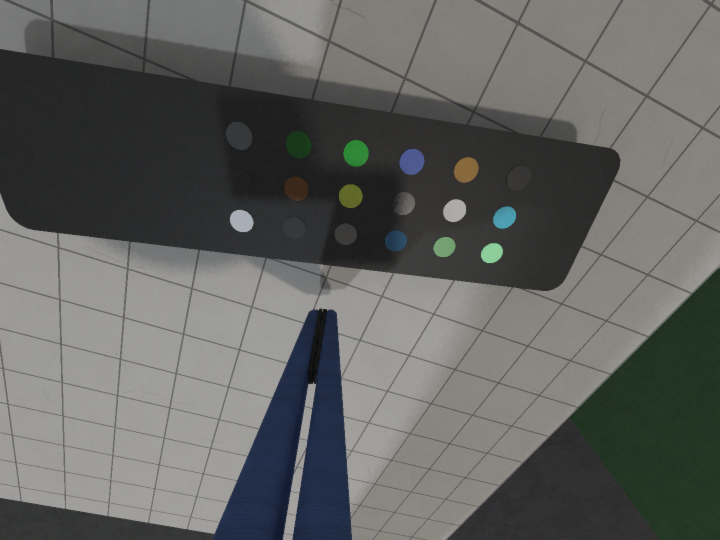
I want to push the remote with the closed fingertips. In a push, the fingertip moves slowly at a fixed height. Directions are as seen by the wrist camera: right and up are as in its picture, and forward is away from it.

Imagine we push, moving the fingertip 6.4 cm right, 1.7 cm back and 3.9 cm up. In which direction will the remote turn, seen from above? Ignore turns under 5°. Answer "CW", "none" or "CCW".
CCW
